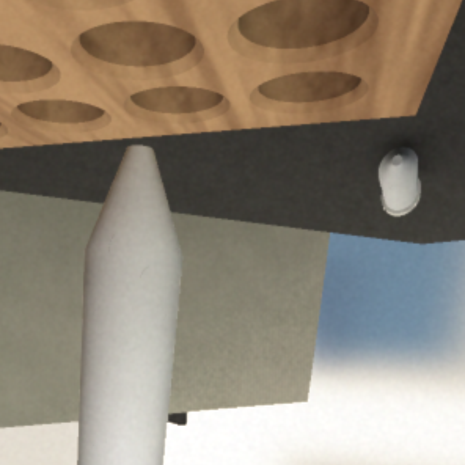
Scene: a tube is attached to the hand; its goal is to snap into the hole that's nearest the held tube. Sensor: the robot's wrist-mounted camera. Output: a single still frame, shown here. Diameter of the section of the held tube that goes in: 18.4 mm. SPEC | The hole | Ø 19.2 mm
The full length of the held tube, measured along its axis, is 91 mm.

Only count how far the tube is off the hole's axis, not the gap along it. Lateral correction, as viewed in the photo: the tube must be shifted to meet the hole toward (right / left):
Left
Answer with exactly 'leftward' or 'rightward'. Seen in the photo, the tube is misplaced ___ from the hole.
rightward
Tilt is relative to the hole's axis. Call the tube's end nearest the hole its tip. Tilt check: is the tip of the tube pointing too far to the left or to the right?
right
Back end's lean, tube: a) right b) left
b
